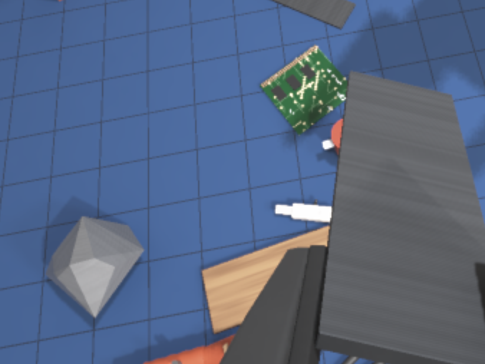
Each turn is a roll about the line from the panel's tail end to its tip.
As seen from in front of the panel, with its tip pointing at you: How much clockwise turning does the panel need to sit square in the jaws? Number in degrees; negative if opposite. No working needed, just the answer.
17
